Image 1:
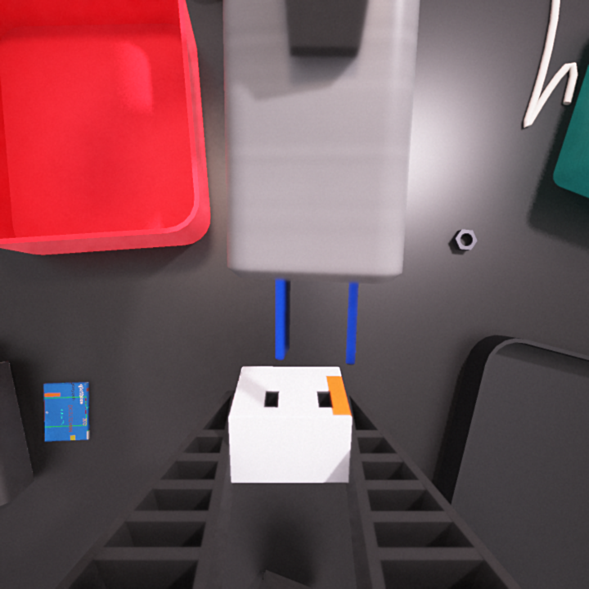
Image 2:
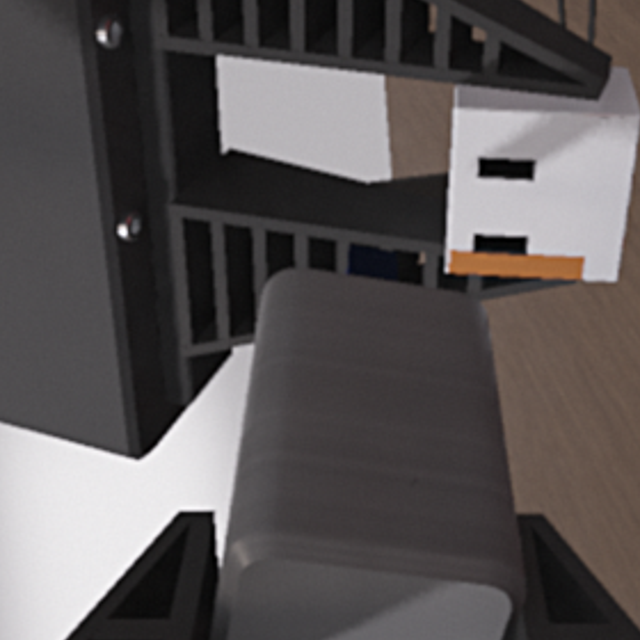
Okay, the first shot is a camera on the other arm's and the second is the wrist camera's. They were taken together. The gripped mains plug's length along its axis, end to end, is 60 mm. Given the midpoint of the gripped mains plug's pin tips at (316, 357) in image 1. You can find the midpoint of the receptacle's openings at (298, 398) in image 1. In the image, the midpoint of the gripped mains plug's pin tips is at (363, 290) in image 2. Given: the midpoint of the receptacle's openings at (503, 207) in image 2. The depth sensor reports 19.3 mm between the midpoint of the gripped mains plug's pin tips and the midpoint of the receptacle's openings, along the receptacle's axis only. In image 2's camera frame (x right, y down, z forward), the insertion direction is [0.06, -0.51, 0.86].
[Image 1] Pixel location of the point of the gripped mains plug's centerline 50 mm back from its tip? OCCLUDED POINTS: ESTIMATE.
(323, 64)

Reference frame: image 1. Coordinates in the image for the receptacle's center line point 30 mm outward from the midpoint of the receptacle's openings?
(299, 277)

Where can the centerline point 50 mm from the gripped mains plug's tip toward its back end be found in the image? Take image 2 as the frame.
(358, 578)

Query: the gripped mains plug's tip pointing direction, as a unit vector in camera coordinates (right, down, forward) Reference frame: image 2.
[-0.01, -0.51, 0.86]

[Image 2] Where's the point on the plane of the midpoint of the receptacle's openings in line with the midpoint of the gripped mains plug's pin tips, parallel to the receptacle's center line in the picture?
(374, 218)

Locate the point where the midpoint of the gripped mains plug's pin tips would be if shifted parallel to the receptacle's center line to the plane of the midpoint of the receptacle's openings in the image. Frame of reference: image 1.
(314, 447)

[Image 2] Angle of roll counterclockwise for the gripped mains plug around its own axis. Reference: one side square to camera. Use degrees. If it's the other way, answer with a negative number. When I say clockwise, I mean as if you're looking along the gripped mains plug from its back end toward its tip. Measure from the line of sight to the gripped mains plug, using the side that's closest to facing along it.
-9

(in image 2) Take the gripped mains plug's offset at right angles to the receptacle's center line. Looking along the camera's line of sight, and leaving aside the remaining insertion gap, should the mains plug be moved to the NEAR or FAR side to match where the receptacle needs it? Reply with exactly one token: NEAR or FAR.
NEAR

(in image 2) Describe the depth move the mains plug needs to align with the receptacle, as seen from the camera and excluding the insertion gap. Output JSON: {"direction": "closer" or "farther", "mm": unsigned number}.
{"direction": "closer", "mm": 2.9}

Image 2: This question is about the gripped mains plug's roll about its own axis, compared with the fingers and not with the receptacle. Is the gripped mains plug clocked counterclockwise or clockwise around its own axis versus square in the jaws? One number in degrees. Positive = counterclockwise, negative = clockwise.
-9

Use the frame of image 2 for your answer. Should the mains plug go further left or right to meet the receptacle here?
right

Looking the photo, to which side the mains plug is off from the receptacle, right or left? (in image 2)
Left

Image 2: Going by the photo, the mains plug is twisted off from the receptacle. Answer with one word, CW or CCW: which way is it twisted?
CW

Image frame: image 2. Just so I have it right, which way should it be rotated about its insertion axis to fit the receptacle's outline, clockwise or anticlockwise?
Anticlockwise

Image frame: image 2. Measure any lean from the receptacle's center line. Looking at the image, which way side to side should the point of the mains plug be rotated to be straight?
Right

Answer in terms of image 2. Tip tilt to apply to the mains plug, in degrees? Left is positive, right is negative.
-4°

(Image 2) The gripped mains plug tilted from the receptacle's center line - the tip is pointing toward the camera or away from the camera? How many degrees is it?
0 degrees
